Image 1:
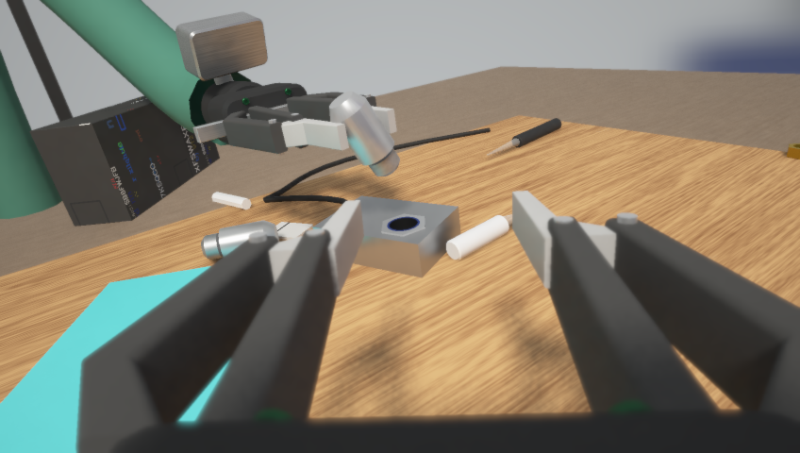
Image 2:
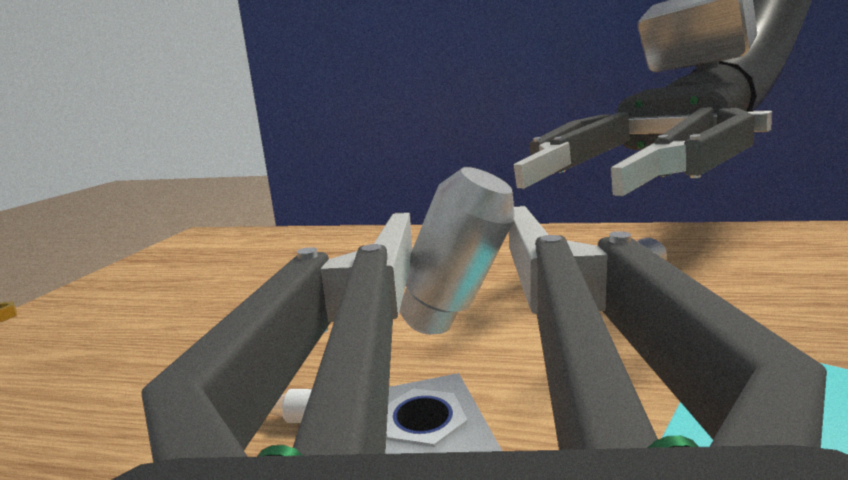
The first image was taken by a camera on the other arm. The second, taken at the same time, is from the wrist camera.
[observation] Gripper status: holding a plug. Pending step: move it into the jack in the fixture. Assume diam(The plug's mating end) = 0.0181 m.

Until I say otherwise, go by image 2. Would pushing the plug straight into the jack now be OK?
No. Swing the plug's upper end 24° left and 10° away from the camera, pivoting on its leading end. Move the plug 2.4 mm left and 2.8 mm away from the camera. Then slide it straight in.
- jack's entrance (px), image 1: (403, 223)
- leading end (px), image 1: (389, 169)
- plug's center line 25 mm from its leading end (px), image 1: (367, 137)
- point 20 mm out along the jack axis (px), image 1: (399, 195)
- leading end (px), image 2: (422, 321)
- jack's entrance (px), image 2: (422, 413)
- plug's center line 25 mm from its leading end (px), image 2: (451, 258)
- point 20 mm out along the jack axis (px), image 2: (418, 364)
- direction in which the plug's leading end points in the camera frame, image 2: [-0.35, 0.84, 0.42]
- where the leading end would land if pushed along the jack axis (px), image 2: (430, 418)
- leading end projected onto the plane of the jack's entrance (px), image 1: (397, 224)
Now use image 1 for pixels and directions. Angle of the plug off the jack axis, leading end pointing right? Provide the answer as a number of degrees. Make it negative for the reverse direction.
24
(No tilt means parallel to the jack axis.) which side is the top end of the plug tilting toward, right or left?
left
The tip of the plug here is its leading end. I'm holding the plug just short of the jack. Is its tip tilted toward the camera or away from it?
Away from the camera.
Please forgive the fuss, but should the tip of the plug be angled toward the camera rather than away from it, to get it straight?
Yes
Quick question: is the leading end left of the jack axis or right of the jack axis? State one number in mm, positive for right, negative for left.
-3.7
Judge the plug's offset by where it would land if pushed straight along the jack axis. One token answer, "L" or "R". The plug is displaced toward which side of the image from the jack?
L
